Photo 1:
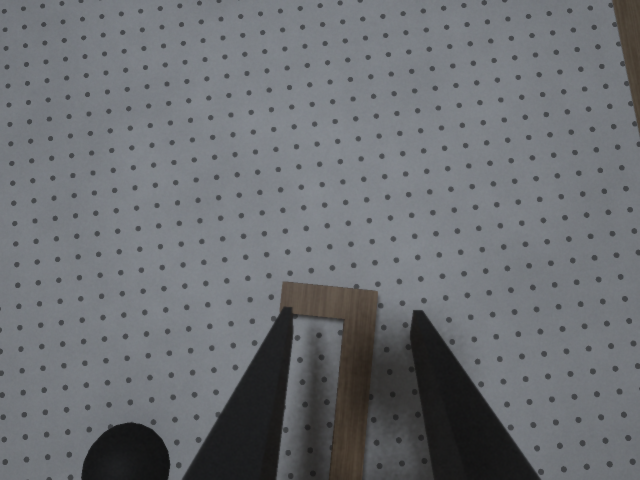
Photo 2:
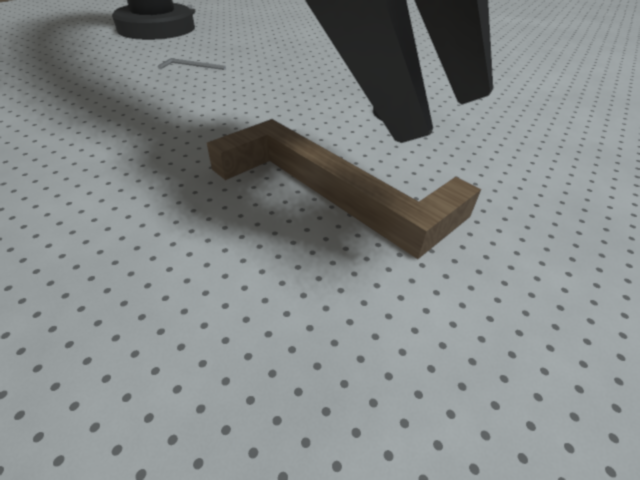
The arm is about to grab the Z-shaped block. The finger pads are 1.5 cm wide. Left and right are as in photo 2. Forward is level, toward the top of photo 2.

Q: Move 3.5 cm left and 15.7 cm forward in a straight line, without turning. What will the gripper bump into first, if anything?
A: Nothing
